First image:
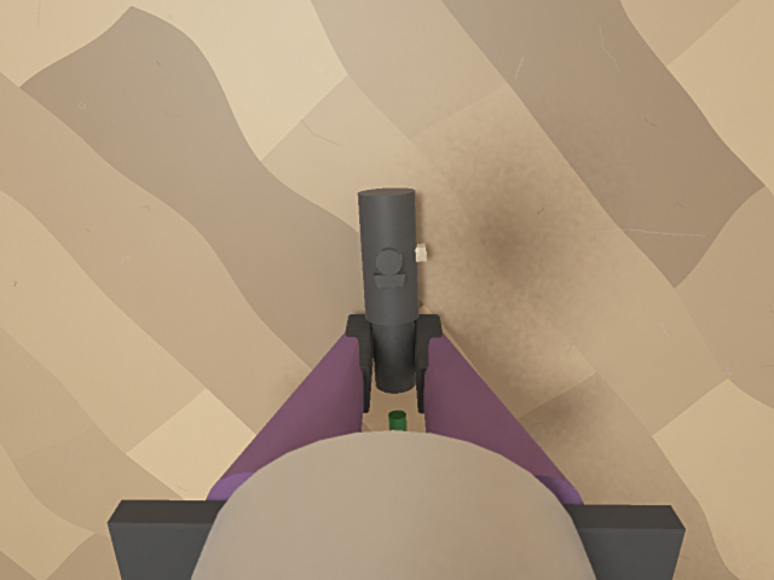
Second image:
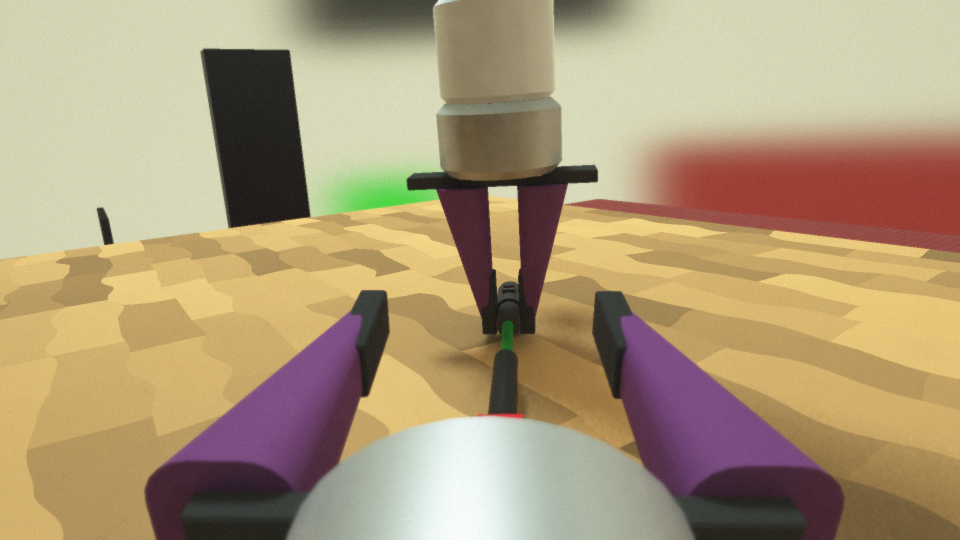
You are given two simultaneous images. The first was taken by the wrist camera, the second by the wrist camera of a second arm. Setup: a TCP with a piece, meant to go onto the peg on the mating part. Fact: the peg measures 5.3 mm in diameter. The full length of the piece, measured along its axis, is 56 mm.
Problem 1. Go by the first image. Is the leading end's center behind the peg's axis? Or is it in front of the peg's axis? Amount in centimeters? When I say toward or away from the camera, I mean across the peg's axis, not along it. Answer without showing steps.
Behind, 0.28 cm
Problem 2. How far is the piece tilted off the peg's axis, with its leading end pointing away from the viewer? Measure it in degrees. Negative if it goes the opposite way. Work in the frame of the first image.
0
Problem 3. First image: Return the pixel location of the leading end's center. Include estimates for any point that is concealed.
[395, 384]
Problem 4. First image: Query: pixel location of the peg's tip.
[397, 414]
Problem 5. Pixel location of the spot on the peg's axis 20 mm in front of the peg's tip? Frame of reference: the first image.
[394, 351]
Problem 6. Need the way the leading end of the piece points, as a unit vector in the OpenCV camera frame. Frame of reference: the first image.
[0.05, 0.95, 0.31]
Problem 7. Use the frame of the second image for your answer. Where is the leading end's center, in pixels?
[508, 325]
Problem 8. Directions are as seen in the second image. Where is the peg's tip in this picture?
[508, 325]
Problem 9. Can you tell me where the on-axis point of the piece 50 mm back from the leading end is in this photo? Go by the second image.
[510, 296]
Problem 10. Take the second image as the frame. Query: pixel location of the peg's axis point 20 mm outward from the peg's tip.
[508, 312]
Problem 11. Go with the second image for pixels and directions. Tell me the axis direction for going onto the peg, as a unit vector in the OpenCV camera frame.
[-0.07, 0.24, -0.97]
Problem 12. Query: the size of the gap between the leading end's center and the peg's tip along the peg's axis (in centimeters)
0.83 cm
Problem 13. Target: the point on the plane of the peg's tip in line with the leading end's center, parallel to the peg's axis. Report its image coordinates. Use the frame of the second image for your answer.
[508, 331]
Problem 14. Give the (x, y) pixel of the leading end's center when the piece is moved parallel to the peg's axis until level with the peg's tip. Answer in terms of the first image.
[396, 409]
